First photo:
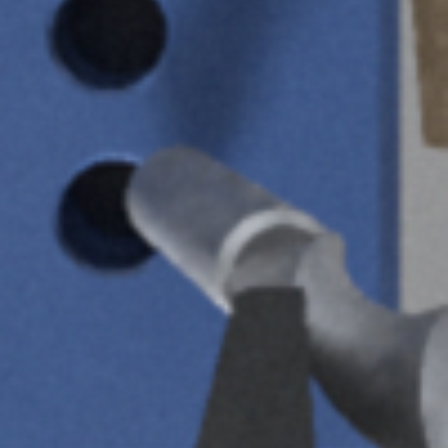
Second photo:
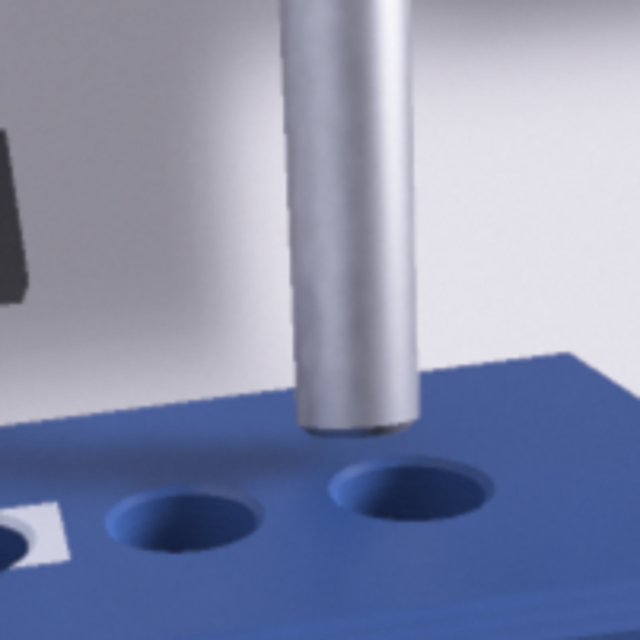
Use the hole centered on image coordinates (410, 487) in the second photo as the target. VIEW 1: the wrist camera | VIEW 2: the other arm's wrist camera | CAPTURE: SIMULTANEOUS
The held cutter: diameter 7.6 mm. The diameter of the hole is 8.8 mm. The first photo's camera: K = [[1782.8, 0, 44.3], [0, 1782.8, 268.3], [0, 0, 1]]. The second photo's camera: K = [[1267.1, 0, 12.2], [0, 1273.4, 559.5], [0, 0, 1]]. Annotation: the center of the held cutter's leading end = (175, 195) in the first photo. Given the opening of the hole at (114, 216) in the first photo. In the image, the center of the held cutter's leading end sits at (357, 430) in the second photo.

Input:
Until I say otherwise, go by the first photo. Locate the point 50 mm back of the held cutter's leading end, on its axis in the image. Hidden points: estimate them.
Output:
(391, 357)
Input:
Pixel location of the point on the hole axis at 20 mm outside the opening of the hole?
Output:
(97, 260)
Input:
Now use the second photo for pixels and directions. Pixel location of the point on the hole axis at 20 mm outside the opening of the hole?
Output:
(419, 149)
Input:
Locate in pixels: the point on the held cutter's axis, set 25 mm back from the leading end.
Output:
(344, 11)
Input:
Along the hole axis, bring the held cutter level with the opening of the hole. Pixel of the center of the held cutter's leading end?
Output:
(357, 462)
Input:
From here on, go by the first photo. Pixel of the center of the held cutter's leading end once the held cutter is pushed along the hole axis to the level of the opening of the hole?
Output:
(175, 191)
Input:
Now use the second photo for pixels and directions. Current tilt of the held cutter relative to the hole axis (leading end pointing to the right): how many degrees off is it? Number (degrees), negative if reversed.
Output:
2
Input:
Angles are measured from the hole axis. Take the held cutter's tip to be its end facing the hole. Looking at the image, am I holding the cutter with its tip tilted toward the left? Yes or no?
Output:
No
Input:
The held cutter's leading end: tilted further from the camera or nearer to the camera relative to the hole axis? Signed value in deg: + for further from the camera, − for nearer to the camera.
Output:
-13
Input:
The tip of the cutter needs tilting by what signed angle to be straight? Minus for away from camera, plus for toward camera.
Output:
-13°
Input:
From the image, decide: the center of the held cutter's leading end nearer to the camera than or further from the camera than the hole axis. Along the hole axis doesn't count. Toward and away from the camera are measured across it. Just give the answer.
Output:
further
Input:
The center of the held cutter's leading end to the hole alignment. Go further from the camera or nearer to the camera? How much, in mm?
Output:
nearer, 3.9 mm
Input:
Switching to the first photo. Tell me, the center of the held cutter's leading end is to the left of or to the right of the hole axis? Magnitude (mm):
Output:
right, 4.7 mm
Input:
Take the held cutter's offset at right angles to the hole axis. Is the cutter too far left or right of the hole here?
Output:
right
